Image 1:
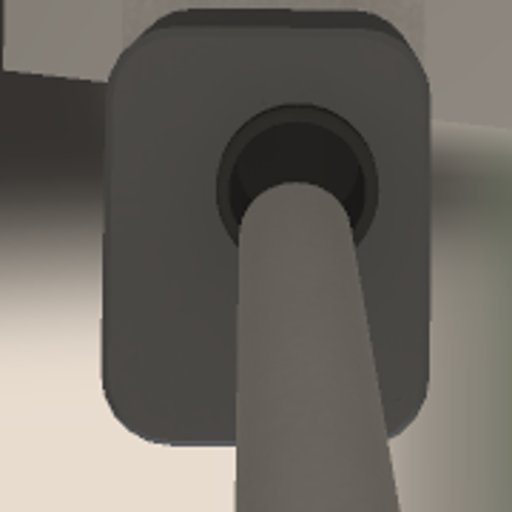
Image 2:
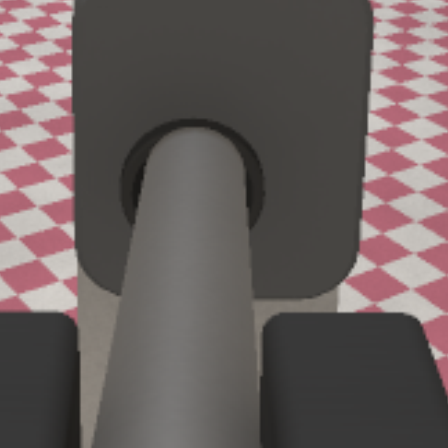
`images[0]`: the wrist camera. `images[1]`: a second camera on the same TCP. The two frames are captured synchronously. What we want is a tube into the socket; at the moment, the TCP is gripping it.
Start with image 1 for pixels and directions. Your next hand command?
Swing the tube's back end 2° left and 11° up in the image, pivoting on its tip. Shift the tube 4 mm up in the image. Then guide it straight in.
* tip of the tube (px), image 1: (295, 235)
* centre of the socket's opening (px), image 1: (297, 190)
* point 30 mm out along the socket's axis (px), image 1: (295, 284)
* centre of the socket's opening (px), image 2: (192, 195)
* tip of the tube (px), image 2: (194, 175)
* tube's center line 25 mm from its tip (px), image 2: (189, 260)
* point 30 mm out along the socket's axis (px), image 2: (199, 362)
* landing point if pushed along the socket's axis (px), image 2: (194, 164)
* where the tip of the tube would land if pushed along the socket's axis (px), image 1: (295, 229)
